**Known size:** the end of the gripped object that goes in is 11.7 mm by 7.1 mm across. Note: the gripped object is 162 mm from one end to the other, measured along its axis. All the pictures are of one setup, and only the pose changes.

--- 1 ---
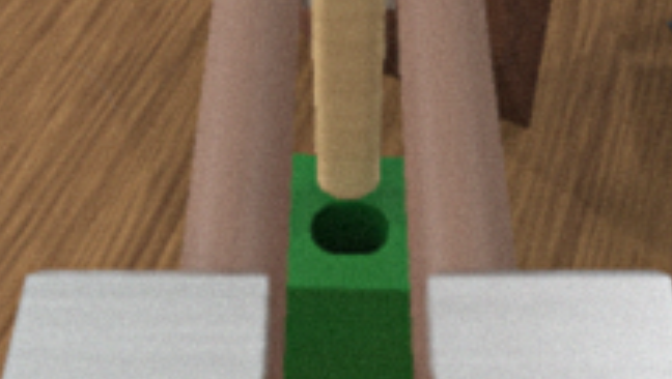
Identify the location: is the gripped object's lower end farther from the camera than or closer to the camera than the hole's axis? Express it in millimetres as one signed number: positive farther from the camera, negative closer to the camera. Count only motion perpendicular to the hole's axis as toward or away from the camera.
7.2
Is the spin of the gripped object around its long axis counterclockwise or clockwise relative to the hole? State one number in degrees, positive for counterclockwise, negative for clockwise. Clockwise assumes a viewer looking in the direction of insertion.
2
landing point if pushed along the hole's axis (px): (348, 193)

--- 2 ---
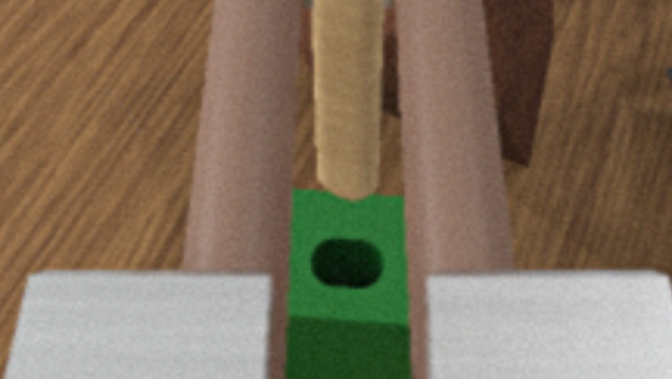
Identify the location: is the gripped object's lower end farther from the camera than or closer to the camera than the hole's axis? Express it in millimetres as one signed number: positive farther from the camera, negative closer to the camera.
4.0
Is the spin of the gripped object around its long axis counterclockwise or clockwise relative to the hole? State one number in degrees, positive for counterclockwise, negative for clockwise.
-15
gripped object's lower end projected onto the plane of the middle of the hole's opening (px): (347, 243)

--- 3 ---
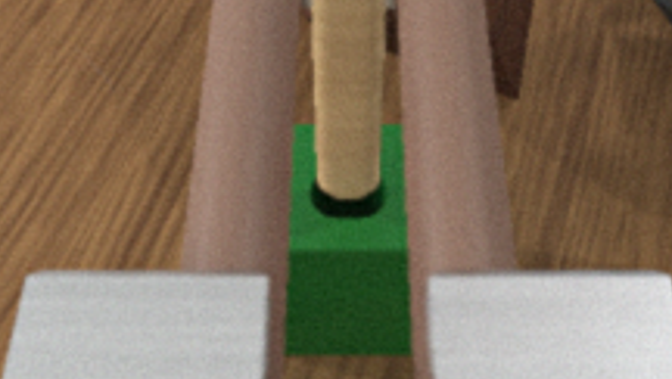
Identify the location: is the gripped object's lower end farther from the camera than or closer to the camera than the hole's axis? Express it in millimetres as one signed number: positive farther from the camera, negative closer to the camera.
0.0
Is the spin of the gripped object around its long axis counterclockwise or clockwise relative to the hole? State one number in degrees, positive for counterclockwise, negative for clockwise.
0
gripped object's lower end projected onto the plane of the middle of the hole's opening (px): (348, 193)

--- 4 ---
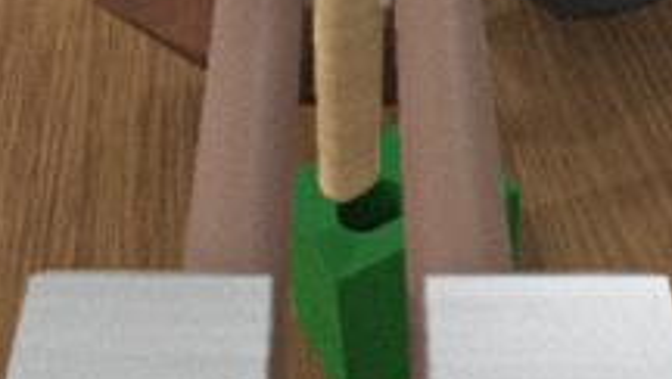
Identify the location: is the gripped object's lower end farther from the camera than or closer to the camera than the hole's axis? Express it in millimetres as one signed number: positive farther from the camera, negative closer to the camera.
-2.0
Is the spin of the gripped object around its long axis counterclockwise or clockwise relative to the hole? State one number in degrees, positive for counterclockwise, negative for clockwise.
-1
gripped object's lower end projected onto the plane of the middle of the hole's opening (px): (351, 215)

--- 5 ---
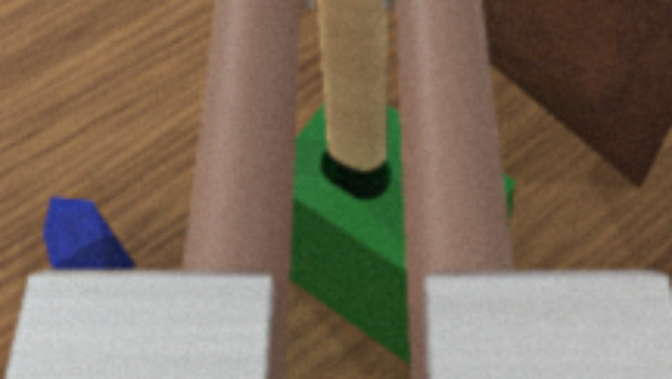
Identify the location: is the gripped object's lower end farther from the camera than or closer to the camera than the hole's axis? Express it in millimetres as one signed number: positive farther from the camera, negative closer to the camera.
1.0
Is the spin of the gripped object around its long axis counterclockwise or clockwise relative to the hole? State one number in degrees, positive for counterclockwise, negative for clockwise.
15
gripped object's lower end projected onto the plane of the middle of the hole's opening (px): (358, 164)

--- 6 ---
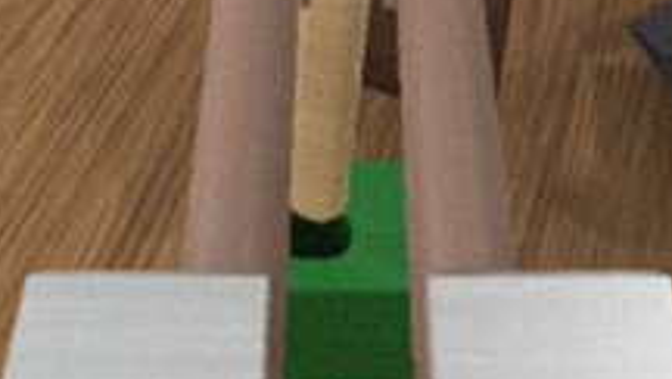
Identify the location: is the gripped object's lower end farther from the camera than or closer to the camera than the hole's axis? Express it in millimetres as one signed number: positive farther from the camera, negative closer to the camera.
0.2
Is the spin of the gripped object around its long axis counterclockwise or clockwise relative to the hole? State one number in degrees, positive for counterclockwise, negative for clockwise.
-18
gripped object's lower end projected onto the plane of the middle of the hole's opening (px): (314, 232)

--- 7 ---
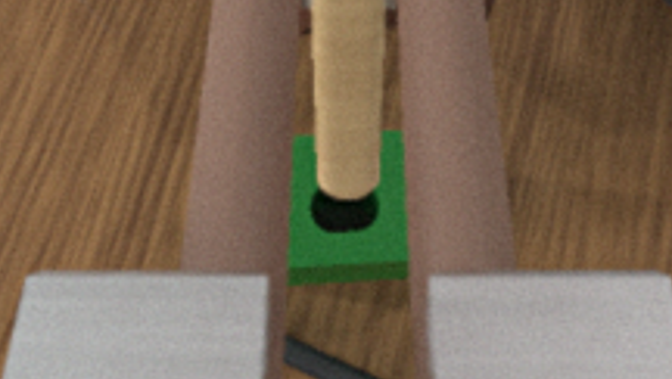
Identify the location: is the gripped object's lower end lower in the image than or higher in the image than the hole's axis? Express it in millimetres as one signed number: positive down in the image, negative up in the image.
0.6
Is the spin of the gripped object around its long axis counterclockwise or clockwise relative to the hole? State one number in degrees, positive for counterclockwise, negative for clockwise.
-2
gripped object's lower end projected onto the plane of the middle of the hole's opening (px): (345, 209)

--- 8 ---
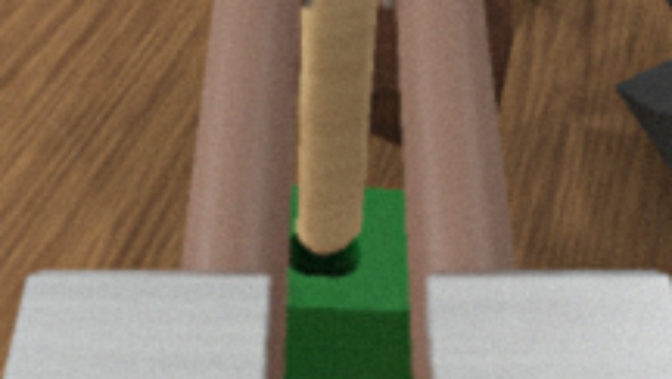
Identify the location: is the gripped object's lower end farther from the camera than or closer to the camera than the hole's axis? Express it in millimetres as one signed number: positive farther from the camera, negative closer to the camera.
-5.8
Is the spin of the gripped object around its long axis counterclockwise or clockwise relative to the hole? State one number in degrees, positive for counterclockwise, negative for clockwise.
19
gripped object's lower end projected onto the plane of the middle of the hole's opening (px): (324, 280)
